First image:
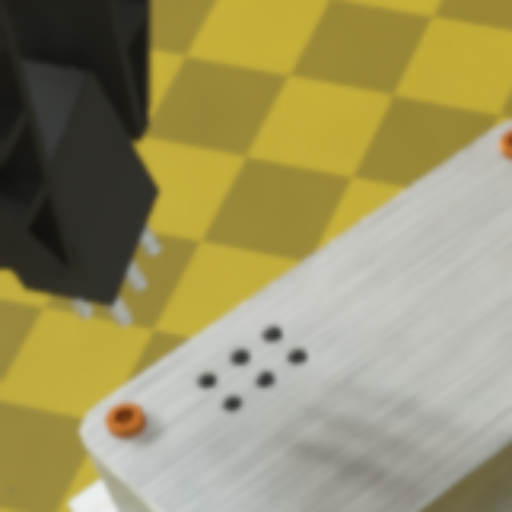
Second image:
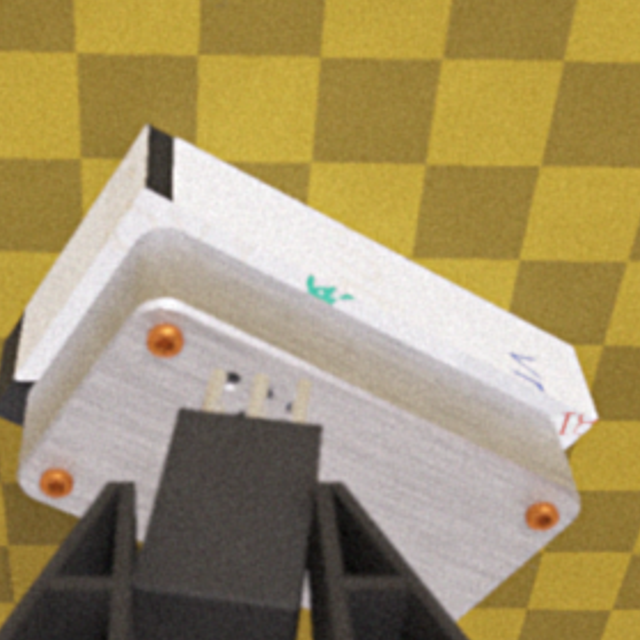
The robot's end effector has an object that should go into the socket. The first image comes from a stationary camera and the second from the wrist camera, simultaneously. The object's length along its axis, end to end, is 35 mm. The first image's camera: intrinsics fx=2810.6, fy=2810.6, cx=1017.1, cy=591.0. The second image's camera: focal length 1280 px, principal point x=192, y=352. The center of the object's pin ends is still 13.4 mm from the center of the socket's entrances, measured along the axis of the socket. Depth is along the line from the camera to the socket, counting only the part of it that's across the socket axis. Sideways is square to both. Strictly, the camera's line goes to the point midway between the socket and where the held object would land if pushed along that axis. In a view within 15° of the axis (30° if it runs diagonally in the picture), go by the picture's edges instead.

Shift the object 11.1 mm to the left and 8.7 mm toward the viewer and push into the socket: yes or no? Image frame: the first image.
No. That move goes the wrong way. Swing the object's tail end 5 deg to the right and 8 deg away from the viewer, pivoting on its tip. Twist it 31 deg clockwise, as seen from its tail end. Shift the object 11.1 mm to the right and 8.7 mm toward the viewer. Then guide it straight in.
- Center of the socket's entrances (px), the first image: x=253, y=367
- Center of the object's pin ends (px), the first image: x=118, y=279
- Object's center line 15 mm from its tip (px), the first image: x=77, y=215
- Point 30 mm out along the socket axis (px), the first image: x=193, y=208
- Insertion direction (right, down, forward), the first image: [0.00, 0.55, 0.84]
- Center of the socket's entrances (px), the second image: x=253, y=407
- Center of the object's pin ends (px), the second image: x=260, y=395
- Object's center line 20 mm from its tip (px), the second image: x=235, y=520
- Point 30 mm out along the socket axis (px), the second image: x=262, y=581
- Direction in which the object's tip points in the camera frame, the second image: [0.17, -0.64, 0.74]
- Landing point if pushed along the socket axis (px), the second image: x=255, y=325
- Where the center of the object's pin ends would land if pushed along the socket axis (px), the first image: x=147, y=348
